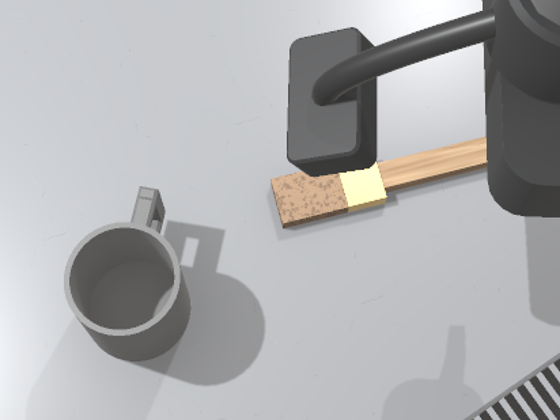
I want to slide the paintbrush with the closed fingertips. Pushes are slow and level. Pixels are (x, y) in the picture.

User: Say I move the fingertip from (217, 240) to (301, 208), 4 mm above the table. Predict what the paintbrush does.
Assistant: It slides along with almost no turn.
